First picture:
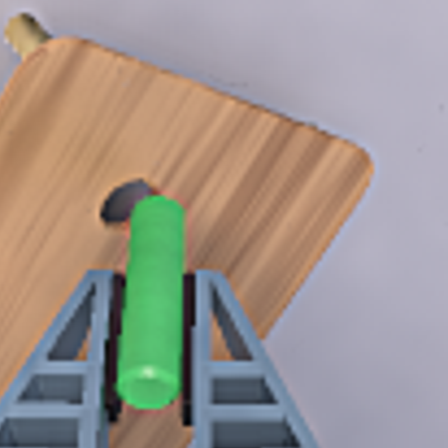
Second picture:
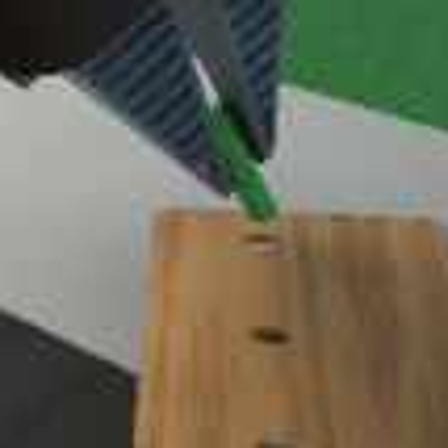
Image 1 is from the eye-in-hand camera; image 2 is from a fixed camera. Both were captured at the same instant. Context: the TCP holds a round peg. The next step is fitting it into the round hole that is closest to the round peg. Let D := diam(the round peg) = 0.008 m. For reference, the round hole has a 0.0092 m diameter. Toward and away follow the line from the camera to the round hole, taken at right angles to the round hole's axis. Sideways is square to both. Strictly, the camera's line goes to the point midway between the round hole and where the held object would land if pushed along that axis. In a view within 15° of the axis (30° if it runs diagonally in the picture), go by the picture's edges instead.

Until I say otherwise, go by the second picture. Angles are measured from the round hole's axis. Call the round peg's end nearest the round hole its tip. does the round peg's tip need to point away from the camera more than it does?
no
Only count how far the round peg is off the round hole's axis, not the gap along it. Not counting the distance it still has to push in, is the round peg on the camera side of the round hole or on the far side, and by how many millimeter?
On the far side, 3.0 mm.
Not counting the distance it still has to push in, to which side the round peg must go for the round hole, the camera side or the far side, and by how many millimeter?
To the camera side, 3.0 mm.
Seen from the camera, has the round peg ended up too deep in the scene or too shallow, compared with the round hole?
Too deep
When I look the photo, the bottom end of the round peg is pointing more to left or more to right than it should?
right
